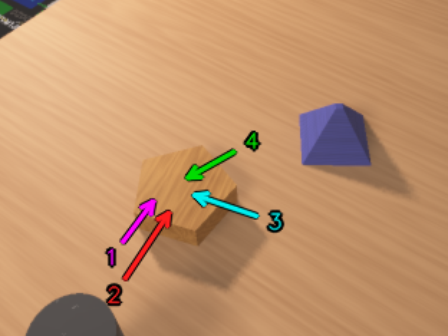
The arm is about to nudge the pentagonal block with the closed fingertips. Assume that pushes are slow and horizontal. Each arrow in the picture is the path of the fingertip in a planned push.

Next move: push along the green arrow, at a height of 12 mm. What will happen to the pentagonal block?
It slides, and turns counterclockwise by about 15° (seen from above).

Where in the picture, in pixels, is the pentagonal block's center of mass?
[183, 193]

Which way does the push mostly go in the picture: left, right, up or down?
left
